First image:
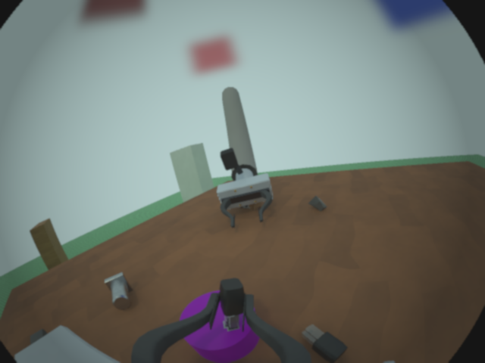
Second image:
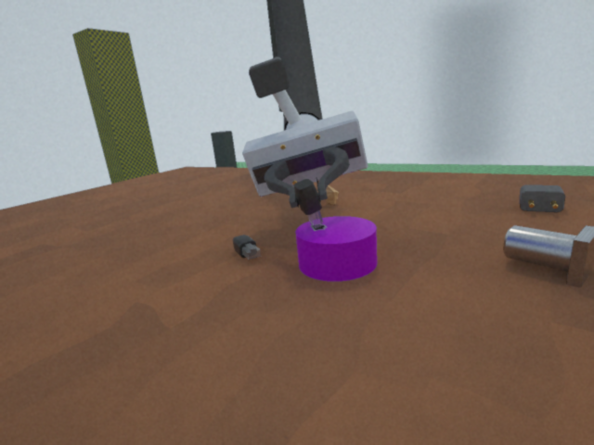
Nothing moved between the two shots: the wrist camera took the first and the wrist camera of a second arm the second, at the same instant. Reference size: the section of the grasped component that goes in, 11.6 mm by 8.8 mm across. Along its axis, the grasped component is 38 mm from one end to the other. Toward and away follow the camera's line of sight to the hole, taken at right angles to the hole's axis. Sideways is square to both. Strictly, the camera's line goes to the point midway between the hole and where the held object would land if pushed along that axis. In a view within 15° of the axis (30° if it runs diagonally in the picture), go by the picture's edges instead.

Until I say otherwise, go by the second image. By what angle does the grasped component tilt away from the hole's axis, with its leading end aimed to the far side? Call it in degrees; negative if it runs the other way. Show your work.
If it were straight, the grasped component would be seen about 71° from end-on
It's seen about 58° from end-on
Its rear end leans 71 - 58 = 13° to the near side, so its leading end points to the far side
=> 13
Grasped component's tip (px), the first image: [232, 322]
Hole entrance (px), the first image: [232, 322]
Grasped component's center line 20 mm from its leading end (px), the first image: [232, 304]
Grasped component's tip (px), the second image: [316, 224]
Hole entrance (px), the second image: [317, 227]
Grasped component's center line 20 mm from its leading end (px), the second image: [309, 203]
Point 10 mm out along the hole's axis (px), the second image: [316, 215]
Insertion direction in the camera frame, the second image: [0.09, 0.95, 0.31]
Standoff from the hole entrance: 2.0 mm
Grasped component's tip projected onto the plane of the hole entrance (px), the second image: [316, 226]
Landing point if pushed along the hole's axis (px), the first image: [233, 324]
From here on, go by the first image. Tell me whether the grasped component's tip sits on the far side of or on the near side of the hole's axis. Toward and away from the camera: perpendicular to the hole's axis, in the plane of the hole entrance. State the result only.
Near side
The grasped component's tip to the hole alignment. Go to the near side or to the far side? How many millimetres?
1.5 mm to the far side
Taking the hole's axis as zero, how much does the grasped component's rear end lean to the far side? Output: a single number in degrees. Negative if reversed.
8
